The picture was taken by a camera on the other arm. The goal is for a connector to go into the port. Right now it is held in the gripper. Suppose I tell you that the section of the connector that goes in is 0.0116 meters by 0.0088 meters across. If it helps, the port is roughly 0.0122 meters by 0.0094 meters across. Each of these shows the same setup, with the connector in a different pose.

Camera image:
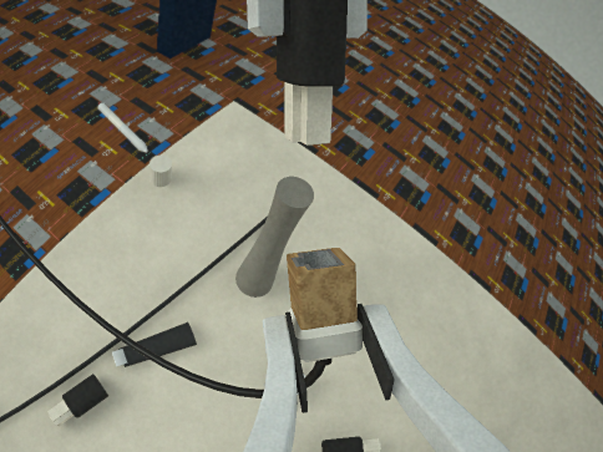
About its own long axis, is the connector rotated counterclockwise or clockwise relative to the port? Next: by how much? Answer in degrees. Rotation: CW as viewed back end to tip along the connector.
13° counterclockwise
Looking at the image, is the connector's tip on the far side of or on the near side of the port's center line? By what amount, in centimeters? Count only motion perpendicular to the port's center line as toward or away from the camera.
0.45 cm to the far side

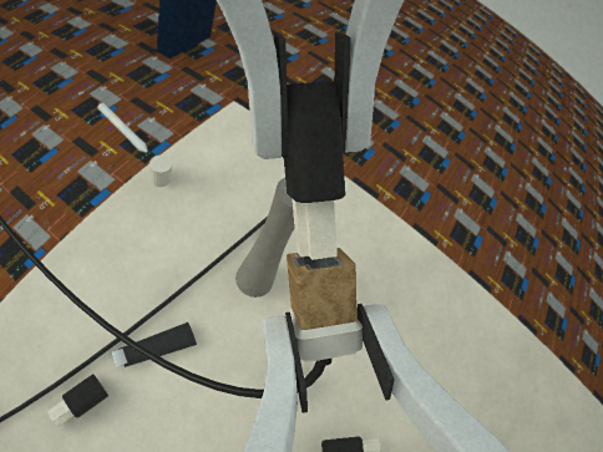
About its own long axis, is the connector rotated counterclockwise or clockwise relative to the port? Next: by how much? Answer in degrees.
0°
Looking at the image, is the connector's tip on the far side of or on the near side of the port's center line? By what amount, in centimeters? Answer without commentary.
0.00 cm

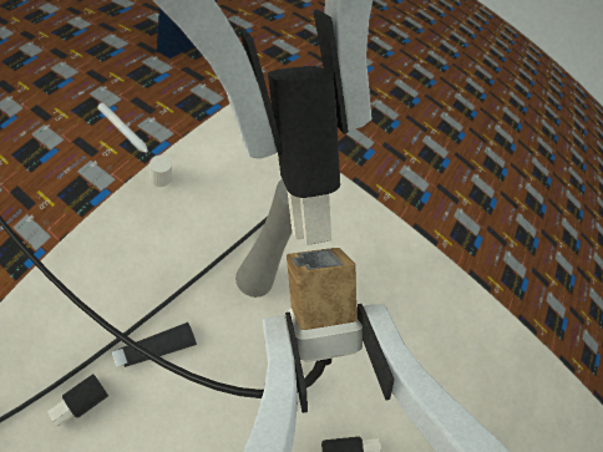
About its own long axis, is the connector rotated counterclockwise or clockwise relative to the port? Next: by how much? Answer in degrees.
0°
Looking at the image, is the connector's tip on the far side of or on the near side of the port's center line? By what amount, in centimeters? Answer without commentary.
0.40 cm to the far side
